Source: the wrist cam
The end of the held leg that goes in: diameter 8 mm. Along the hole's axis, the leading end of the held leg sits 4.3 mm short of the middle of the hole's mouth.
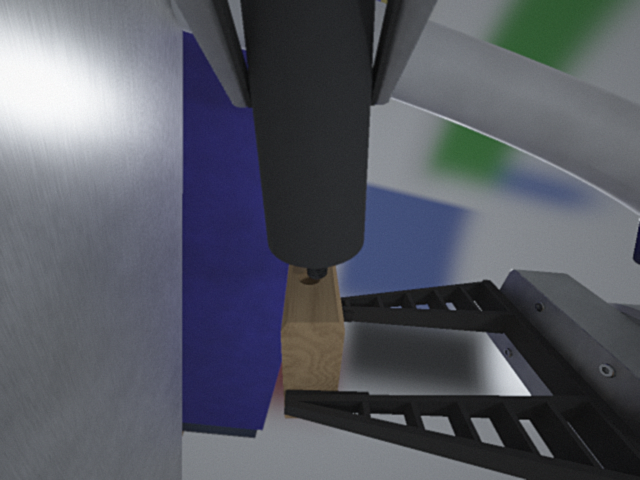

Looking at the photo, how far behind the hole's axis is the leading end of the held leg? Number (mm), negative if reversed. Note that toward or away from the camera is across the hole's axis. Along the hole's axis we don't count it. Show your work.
Tip at (317, 272), hole at (309, 277)
Gap along the axis ≈ 4.3 mm
Pushed straight in, it lands at (316, 281)
Its miss has a component of 4.3 px toward the viewer
Scale that way ≈ 1.67 px/mm
Offset = 4.3 / 1.67 = 2.6 mm
Answer: -2.6
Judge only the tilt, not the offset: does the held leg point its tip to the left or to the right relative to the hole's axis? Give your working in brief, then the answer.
Tip at (317, 272)
50 mm back along its center line: (312, 131)
If it were straight, that would be at (323, 128)
The difference has a component of 10.8 px to the left
At about 3.69 px/mm, that's 10.8 / 3.69 = 2.9 mm
Its rear end leans asin(2.9 / 50) = 3° that way, so its tip points to the right
Answer: right
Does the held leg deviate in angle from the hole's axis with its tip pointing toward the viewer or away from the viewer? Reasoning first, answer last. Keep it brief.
Tip at (317, 272)
50 mm back along its center line: (312, 131)
If it were straight, that would be at (323, 128)
The difference has a component of 2.2 px toward the viewer
At about 0.5 px/mm, that's 2.2 / 0.5 = 4.4 mm
Its rear end leans asin(4.4 / 50) = 5° that way, so its tip points away from the viewer
Answer: away
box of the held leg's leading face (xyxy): [307, 265, 327, 279]
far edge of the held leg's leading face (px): (317, 265)
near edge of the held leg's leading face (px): (317, 279)
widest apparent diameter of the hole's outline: 22 px
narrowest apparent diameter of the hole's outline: 14 px
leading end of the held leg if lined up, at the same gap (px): (309, 268)
